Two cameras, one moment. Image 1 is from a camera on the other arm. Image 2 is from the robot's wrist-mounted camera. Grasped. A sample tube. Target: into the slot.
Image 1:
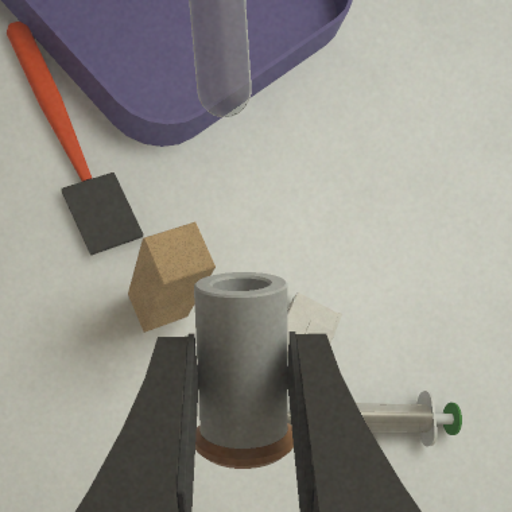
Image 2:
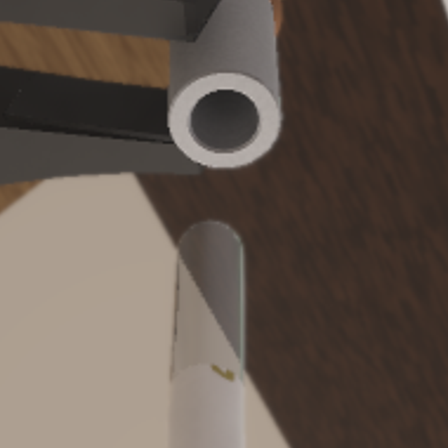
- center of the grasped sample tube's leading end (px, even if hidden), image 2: (210, 235)
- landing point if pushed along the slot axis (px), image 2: (208, 112)
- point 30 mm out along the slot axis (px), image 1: (237, 117)
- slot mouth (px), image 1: (240, 282)
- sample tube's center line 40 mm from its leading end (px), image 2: (205, 435)
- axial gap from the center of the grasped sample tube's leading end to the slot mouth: 30.2 mm
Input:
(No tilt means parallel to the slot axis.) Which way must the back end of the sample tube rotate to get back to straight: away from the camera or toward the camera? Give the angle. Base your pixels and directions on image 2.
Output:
Away from the camera, 3°
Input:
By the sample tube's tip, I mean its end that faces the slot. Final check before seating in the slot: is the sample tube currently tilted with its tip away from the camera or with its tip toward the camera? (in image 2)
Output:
It is tilted with its tip 3° away from the camera.
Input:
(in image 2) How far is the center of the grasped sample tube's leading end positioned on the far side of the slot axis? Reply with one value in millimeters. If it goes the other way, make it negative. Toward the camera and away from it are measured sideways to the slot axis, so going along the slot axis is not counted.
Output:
-1.7
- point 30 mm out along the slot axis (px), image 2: (228, 244)
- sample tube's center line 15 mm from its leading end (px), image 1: (219, 22)
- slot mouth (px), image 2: (224, 121)
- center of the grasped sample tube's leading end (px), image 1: (226, 116)
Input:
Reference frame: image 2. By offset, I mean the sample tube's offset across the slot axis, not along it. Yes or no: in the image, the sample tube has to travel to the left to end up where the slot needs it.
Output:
No
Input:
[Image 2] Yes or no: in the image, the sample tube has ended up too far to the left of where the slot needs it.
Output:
Yes
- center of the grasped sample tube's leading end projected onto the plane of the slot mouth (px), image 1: (231, 286)
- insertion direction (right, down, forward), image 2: [0.00, -0.78, 0.63]
